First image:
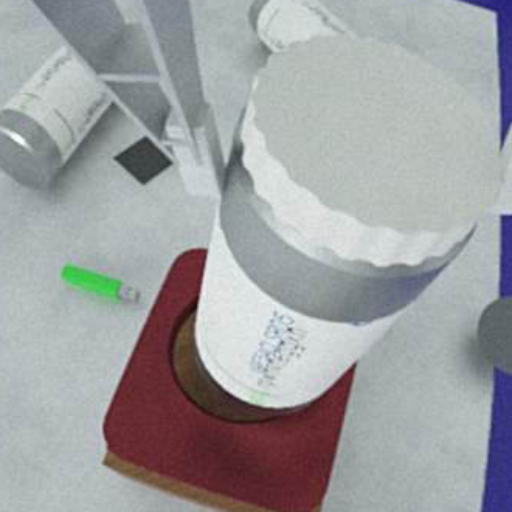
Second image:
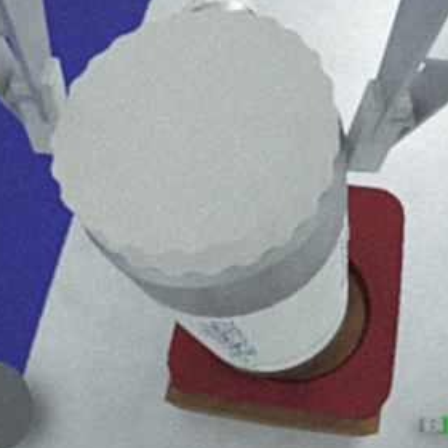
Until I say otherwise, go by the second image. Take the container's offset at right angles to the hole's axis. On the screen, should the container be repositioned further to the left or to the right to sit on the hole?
It should be repositioned further to the right.

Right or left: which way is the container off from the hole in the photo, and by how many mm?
Left, 8.7 mm

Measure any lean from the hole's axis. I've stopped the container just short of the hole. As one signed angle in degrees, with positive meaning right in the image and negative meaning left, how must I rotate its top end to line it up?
7°

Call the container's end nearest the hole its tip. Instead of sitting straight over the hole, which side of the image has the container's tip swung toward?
Right

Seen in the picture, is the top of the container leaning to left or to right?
left

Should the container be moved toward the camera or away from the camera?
away from the camera
